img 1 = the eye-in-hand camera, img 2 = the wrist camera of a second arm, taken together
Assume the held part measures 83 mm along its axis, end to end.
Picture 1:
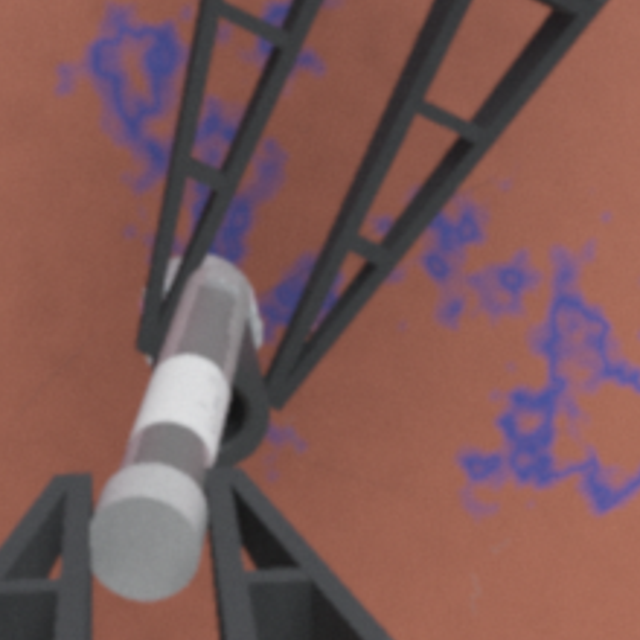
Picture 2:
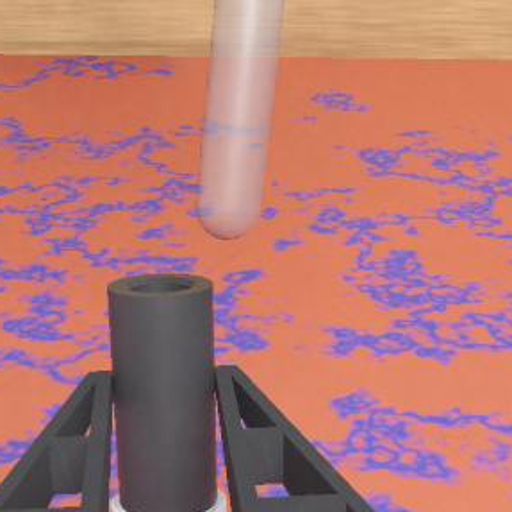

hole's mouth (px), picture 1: (212, 416)
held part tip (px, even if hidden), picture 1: (219, 288)
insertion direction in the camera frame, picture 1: [-0.07, -0.48, 0.87]
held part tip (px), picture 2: (224, 239)
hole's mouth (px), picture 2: (160, 284)
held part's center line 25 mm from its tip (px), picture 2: (244, 47)
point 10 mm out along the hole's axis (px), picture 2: (157, 221)
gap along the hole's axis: 10.6 mm
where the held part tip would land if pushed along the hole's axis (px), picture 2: (225, 313)
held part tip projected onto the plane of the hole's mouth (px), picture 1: (215, 266)
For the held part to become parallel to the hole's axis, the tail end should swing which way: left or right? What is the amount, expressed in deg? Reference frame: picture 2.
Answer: left, 7.3°
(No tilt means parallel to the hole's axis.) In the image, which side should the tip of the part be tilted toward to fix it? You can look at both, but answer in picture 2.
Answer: Right
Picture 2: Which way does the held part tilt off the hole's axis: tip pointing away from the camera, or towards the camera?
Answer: towards
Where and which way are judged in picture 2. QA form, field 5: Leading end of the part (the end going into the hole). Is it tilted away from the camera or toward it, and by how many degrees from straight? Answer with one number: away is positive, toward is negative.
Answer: -3.8°
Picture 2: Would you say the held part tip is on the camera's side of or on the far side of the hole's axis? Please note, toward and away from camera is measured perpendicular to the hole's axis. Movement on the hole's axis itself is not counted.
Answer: camera's side
